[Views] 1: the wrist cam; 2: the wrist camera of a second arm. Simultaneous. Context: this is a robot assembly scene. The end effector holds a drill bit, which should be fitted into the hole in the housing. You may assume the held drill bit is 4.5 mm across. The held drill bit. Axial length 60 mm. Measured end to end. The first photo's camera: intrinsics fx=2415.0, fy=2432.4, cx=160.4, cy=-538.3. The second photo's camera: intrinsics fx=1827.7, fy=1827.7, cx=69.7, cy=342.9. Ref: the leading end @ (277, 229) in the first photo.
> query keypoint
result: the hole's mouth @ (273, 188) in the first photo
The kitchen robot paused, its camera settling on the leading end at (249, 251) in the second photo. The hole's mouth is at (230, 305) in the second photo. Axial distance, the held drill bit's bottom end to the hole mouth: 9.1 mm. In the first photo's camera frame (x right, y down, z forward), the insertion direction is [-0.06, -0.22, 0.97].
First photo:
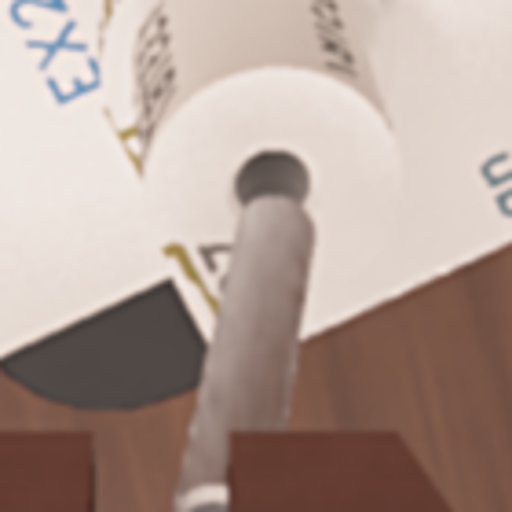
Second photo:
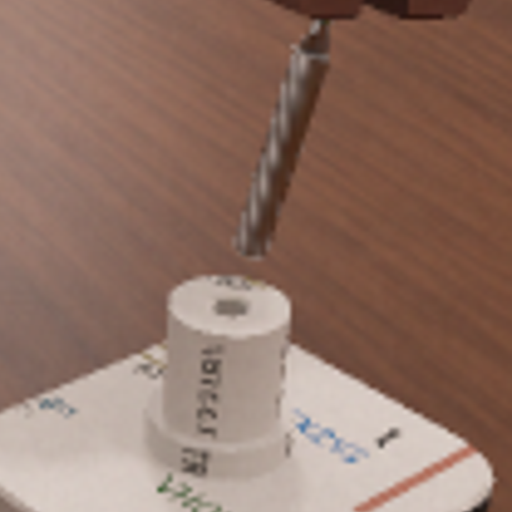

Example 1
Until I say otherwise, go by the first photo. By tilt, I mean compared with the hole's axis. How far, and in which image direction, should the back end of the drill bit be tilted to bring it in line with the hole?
12° to the right

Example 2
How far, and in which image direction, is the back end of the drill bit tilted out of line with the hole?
12° to the left

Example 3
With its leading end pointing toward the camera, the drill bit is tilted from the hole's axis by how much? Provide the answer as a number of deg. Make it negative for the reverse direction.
-3

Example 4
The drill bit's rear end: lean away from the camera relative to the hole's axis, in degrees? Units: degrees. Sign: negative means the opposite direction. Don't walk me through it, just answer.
-3

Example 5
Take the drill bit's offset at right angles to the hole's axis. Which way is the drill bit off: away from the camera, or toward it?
toward
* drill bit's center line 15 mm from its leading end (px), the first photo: (247, 383)
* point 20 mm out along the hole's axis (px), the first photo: (314, 386)
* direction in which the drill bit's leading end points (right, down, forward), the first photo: [0.15, -0.21, 0.97]
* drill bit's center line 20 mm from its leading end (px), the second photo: (295, 104)
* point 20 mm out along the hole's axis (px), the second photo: (242, 163)
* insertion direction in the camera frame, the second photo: [-0.03, 0.86, 0.51]
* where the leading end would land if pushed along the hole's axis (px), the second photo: (243, 314)
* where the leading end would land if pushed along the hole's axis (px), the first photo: (260, 148)
